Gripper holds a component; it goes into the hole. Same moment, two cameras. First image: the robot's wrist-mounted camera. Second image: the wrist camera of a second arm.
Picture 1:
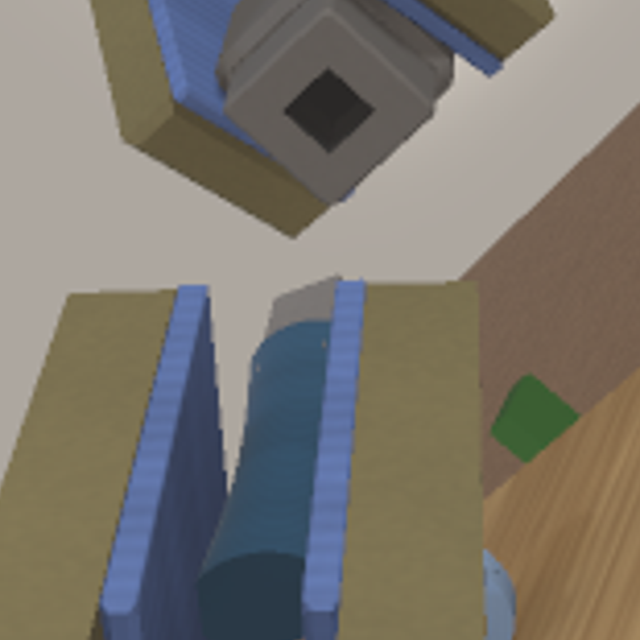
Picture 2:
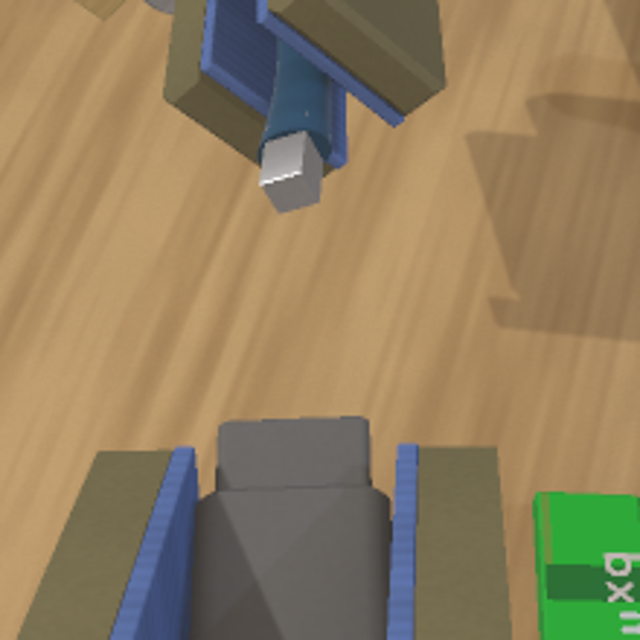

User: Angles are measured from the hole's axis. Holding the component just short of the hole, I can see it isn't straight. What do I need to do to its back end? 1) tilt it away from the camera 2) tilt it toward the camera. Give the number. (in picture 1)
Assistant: 2
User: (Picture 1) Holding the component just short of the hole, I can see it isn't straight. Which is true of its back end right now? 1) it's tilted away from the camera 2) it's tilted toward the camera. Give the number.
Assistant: 1
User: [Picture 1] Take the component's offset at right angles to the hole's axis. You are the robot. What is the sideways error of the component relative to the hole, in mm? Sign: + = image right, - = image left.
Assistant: +2 mm
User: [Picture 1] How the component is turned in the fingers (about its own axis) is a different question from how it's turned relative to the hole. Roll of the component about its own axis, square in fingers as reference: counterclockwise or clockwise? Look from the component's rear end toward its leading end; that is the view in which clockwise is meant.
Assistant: counterclockwise
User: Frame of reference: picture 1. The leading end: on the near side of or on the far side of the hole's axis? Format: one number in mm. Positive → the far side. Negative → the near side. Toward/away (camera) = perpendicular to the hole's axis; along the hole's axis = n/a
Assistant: 0
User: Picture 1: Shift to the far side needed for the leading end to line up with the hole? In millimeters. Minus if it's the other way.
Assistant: 0
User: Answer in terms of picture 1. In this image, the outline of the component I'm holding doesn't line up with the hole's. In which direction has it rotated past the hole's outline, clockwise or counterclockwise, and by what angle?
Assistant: Clockwise, 21.2°.
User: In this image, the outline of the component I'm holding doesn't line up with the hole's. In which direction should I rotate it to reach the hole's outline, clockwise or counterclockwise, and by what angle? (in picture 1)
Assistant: Counterclockwise, 21.2°.
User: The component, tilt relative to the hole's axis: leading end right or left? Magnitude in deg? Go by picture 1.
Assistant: right, 2.7°
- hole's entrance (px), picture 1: (328, 110)
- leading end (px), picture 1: (323, 313)
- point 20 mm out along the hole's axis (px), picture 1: (314, 213)
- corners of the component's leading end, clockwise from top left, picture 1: (275, 295), (340, 271), (370, 330), (306, 353)
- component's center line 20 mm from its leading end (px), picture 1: (285, 484)
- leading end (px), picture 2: (289, 194)
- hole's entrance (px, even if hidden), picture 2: (297, 462)
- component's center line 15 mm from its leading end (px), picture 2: (300, 103)
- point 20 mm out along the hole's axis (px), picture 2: (298, 296)
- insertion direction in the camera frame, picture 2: [0.05, 0.84, -0.54]
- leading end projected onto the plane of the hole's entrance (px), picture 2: (285, 470)
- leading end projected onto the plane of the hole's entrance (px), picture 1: (348, 110)
